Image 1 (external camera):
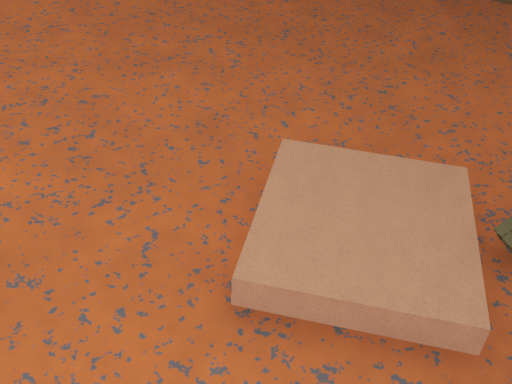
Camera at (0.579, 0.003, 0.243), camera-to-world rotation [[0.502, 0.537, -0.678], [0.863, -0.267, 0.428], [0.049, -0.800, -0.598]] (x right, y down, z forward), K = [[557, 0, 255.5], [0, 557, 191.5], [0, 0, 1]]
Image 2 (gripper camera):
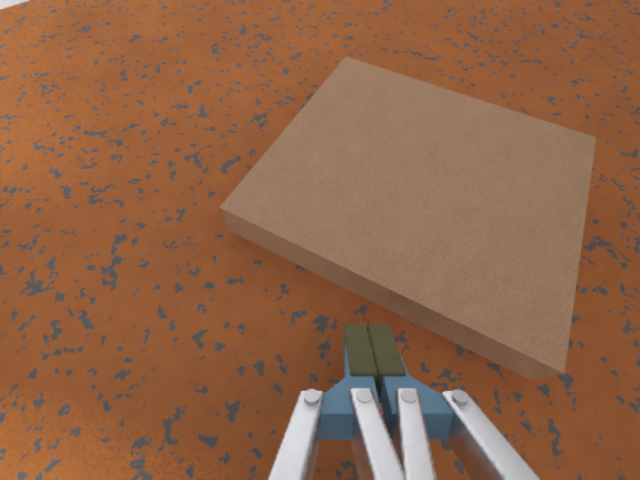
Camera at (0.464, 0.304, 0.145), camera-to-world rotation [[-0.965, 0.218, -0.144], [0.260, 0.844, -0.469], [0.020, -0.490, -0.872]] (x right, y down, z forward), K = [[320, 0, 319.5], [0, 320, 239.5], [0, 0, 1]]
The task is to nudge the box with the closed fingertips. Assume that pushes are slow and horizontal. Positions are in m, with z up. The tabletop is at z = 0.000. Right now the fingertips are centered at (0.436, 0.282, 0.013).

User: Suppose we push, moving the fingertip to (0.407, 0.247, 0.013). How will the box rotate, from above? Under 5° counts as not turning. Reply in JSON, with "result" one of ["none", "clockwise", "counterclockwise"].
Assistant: {"result": "none"}
